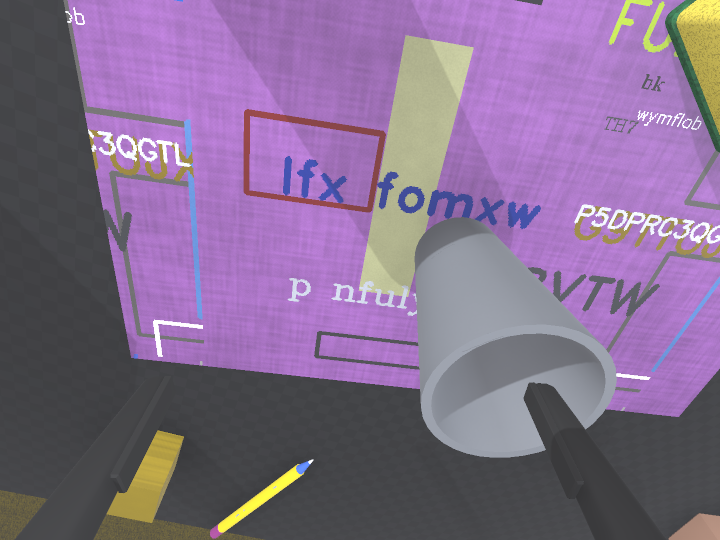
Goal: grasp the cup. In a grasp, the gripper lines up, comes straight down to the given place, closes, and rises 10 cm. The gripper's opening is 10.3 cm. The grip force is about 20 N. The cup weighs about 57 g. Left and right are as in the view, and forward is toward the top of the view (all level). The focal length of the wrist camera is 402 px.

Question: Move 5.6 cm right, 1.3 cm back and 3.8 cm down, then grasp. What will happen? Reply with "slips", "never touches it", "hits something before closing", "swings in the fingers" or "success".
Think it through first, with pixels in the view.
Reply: Open fingertips: (364, 332) and (625, 338)
Their height above the table: 7.3 cm
Way in: clear.
The fingers overlap it by 2.8 cm from their tips.
Width at the pads: 6.3 cm
Once gripped, the pads press on it about 10° from head-on.
Weight: about 57 g
Center of mass: (478, 308), 0.5 cm horizontally from the middle of where it's gripped
The pads can hold that.
Answer: success

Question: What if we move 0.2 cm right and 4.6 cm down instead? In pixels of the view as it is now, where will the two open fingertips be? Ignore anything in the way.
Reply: (225, 293) and (487, 298)

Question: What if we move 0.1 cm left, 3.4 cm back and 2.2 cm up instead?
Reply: (169, 525) and (524, 529)
